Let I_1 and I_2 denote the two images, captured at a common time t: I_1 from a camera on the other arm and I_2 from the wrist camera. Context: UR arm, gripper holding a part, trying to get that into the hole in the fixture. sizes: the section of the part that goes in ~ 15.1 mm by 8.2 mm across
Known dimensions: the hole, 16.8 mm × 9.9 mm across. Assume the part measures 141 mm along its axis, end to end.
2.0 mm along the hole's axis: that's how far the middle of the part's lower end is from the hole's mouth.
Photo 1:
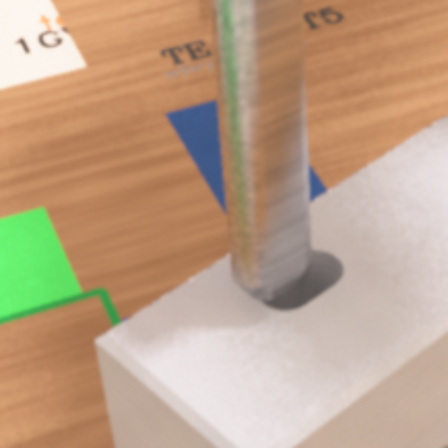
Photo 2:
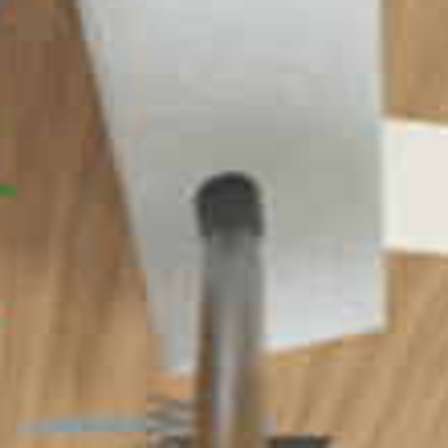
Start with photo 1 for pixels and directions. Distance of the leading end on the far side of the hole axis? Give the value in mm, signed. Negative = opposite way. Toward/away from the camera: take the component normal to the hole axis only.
-4.0
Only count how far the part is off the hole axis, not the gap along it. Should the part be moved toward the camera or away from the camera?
away from the camera
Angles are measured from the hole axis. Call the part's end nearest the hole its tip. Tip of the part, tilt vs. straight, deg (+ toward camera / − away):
13.9°
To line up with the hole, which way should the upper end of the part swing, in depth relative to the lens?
Toward the lens
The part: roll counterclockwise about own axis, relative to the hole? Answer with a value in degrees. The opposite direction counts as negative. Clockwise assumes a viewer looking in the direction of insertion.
+1.6
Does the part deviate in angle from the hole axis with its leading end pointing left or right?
Right
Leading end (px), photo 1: (273, 288)
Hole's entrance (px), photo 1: (300, 279)
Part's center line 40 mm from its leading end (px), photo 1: (259, 47)
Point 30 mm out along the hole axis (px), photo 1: (303, 132)
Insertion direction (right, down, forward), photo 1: [0.04, 0.61, 0.79]
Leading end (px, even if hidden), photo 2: (235, 254)
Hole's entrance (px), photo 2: (230, 216)
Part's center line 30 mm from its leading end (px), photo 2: (231, 388)
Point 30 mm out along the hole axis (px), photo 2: (276, 360)
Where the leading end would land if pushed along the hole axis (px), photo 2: (233, 246)
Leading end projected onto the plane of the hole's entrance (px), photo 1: (273, 296)
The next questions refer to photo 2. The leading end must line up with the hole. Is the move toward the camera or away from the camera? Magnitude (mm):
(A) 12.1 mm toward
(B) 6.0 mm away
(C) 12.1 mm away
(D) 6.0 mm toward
D
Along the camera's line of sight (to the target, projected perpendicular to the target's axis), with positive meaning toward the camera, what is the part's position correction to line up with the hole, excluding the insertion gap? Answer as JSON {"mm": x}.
{"mm": 6.0}
